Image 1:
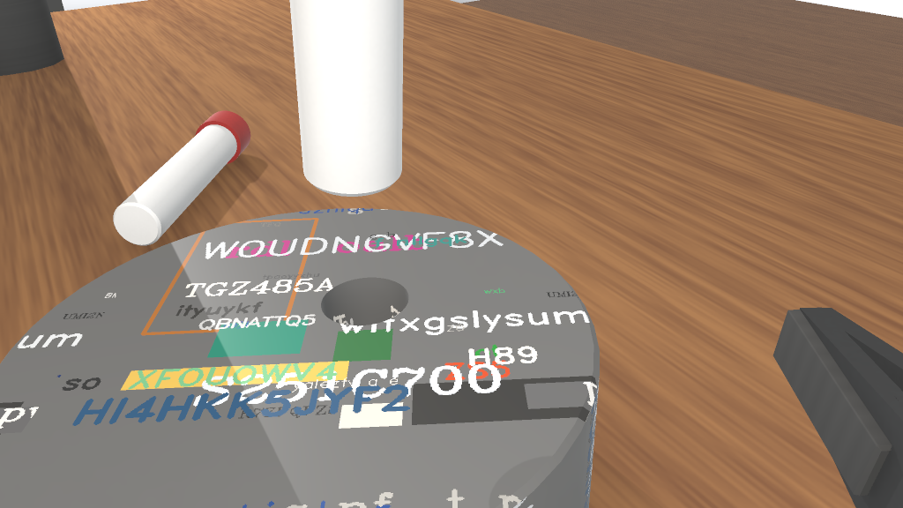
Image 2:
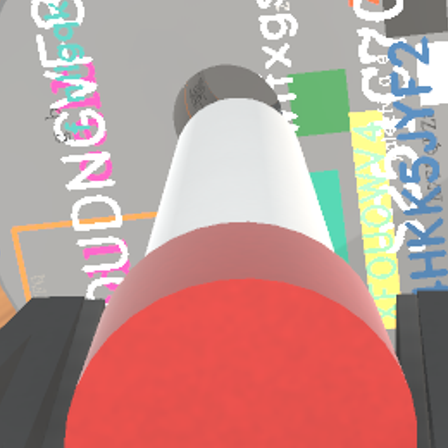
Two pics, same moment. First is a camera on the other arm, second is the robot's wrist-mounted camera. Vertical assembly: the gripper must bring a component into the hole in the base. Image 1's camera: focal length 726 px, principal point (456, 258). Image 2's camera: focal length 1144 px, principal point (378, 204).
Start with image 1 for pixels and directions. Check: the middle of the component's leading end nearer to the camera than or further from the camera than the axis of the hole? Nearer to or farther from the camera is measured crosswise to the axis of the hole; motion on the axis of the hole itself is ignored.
nearer

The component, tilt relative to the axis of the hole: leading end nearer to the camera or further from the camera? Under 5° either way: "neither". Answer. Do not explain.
further

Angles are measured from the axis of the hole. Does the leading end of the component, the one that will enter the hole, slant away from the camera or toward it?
away

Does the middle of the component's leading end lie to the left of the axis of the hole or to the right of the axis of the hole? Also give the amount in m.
0.0005 m right

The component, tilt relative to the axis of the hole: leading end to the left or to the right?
left
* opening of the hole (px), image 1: (365, 300)
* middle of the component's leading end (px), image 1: (353, 174)
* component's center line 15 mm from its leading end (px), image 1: (350, 91)
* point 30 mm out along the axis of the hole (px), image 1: (348, 156)
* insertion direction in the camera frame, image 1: [0.04, 0.87, 0.50]
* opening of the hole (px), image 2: (228, 118)
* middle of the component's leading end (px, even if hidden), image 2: (238, 158)
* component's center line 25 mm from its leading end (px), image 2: (239, 199)
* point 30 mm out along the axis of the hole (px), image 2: (206, 173)
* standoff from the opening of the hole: 0.0285 m
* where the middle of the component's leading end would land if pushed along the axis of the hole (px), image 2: (254, 108)
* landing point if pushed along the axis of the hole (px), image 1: (369, 312)

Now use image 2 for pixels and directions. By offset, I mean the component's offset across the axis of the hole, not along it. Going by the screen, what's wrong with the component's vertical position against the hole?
It's high

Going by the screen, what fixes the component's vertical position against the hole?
Bring it lower
